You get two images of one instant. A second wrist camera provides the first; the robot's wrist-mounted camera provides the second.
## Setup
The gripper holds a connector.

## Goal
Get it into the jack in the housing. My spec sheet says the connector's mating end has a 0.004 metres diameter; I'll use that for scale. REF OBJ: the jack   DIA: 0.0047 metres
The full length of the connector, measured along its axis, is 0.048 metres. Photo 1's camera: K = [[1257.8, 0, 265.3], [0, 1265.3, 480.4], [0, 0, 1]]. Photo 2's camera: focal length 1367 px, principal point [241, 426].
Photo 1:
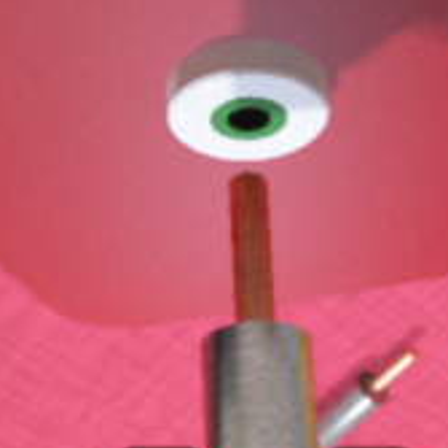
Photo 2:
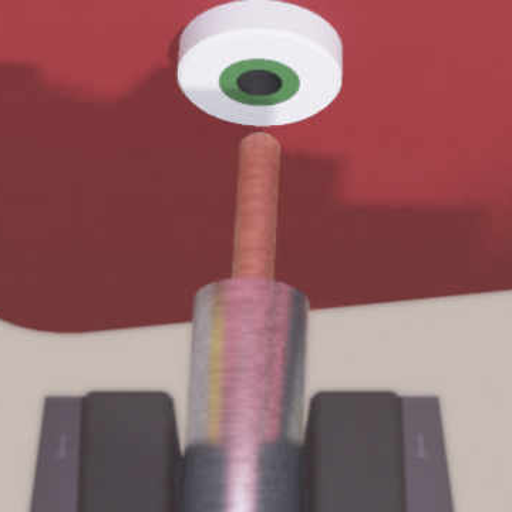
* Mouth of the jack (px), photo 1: [248, 119]
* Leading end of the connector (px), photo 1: [247, 177]
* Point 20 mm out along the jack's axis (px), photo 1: [255, 298]
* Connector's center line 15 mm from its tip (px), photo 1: [254, 314]
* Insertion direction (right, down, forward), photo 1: [-0.04, -0.96, 0.28]
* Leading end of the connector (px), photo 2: [260, 140]
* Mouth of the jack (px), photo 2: [259, 82]
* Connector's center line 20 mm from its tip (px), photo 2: [250, 323]
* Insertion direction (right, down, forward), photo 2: [0.04, -0.94, 0.34]
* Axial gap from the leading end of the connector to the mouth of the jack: 6.7 mm
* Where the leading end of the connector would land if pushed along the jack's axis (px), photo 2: [262, 82]
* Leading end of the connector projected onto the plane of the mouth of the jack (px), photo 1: [245, 119]

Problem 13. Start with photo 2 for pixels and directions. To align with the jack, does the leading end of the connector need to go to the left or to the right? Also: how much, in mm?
Left, 0.3 mm

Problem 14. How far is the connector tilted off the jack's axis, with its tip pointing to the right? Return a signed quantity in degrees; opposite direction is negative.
+1

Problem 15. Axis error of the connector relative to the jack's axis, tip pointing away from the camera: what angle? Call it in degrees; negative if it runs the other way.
+1
